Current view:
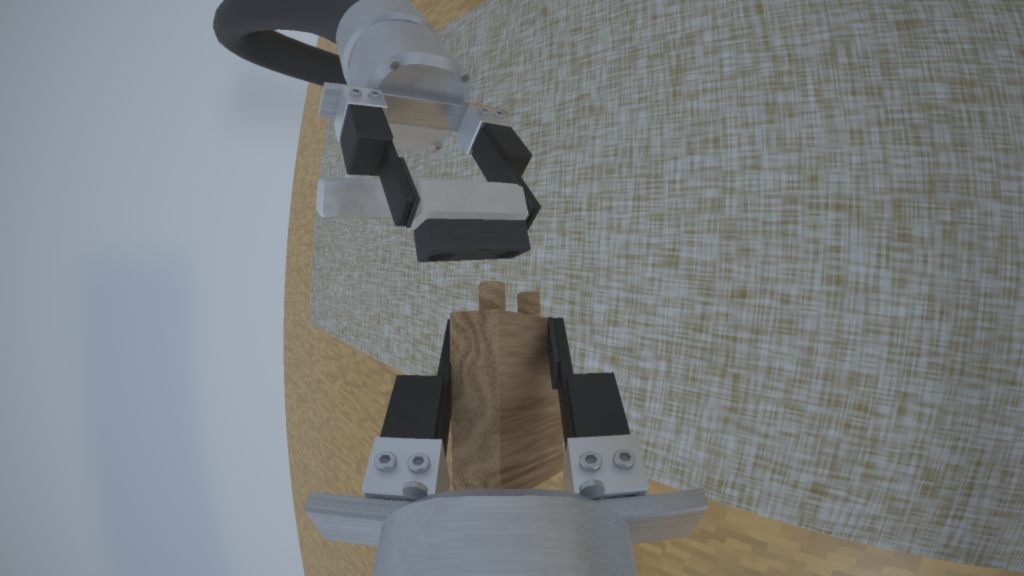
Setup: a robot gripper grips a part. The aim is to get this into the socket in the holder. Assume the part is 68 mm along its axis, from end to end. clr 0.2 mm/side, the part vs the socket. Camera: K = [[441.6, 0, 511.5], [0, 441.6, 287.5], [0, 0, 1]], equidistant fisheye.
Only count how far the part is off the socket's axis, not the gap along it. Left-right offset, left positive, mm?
-9.9 mm
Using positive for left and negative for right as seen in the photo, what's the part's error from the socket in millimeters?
-9.9 mm
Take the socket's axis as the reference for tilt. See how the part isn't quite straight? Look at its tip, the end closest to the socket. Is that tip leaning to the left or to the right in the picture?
Right
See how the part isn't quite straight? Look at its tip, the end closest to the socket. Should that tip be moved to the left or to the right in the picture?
Left
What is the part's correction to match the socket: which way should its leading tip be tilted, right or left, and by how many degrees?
Left, 10 degrees
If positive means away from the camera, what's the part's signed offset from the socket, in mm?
+5.2 mm
